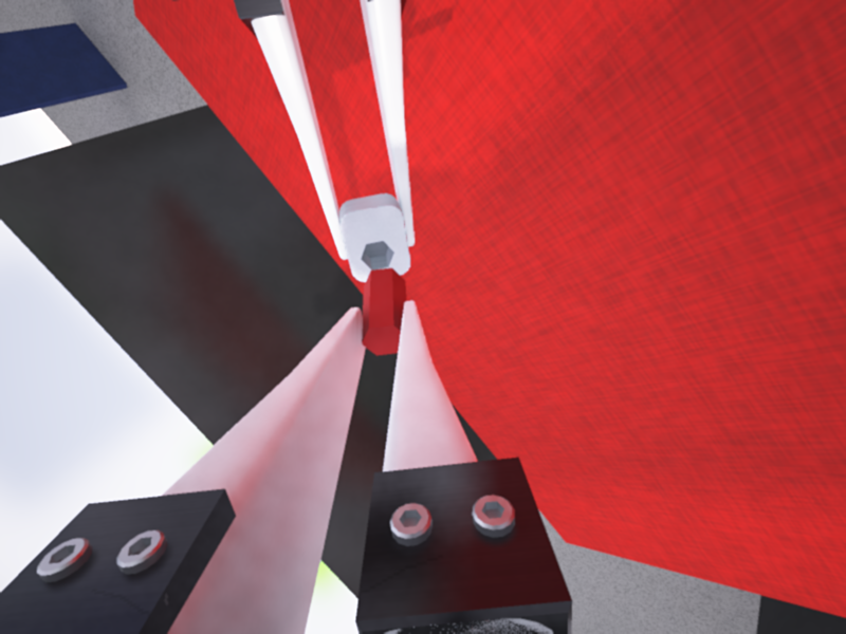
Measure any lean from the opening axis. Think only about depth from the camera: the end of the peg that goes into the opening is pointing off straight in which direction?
Toward the camera
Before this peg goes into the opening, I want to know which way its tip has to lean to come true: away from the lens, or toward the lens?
Away from the lens
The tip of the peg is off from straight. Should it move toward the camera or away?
away
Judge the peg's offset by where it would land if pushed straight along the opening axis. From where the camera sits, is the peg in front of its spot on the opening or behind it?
in front
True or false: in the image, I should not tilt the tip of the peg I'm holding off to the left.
False
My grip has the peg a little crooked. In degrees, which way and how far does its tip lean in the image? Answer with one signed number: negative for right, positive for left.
-8°
